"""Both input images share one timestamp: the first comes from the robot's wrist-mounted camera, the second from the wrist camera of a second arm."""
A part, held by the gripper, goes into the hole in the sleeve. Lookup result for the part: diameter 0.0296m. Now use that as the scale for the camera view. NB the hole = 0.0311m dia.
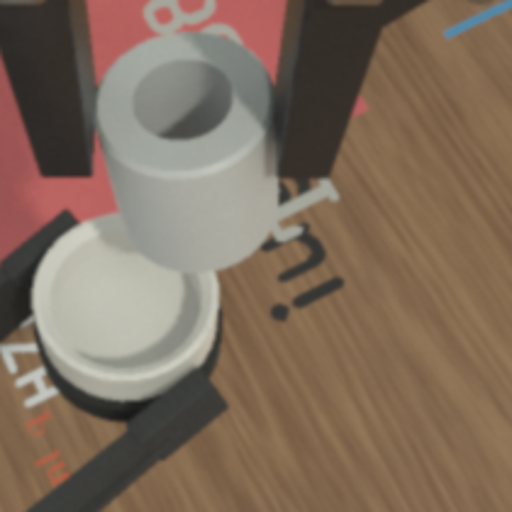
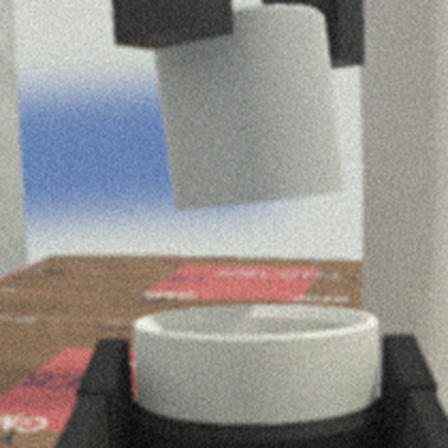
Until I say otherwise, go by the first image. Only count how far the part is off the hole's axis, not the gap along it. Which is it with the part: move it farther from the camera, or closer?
Move it closer to the camera, 9 mm.
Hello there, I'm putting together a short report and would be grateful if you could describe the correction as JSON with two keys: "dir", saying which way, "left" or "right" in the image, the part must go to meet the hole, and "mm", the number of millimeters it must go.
{"dir": "left", "mm": 15}
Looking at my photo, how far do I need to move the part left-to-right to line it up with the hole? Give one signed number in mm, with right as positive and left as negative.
-15 mm
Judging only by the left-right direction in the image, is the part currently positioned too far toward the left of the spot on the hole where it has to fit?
No
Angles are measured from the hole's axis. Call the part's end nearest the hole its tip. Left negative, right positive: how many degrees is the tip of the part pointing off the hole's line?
6°
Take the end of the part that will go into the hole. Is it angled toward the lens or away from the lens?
Toward the lens
